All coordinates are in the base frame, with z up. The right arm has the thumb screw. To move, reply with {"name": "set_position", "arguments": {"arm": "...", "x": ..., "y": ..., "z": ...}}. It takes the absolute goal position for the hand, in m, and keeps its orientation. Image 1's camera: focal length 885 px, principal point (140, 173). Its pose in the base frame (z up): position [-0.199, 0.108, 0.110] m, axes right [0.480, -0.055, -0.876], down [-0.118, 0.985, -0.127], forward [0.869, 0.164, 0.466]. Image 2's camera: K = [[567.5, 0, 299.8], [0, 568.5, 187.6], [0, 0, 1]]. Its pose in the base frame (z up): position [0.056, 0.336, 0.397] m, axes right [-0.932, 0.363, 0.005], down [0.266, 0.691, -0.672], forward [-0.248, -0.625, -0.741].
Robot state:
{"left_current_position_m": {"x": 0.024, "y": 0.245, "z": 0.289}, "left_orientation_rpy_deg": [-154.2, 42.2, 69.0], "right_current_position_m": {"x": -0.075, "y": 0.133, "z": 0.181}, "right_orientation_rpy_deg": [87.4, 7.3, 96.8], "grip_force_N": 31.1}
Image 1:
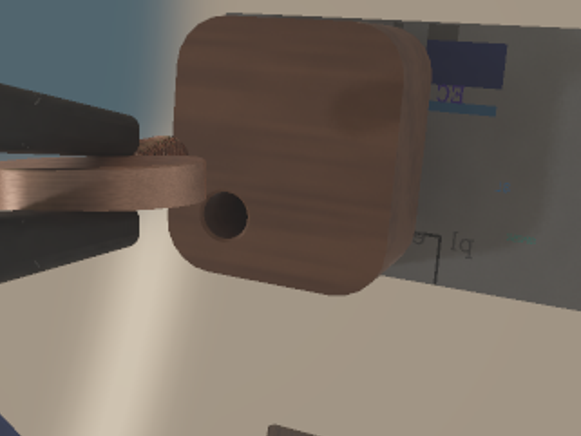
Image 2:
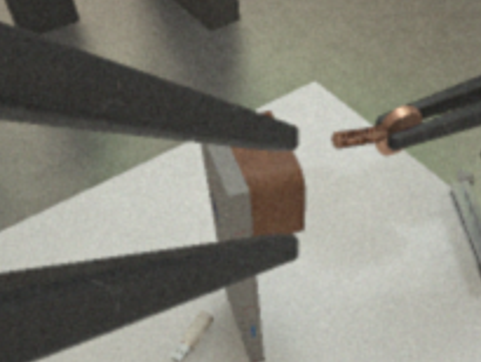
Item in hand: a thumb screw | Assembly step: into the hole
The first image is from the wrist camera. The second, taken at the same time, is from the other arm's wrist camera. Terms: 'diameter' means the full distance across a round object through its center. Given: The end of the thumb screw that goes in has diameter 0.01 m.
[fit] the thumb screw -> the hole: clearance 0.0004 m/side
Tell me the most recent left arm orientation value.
[-154.2, 42.2, 69.0]
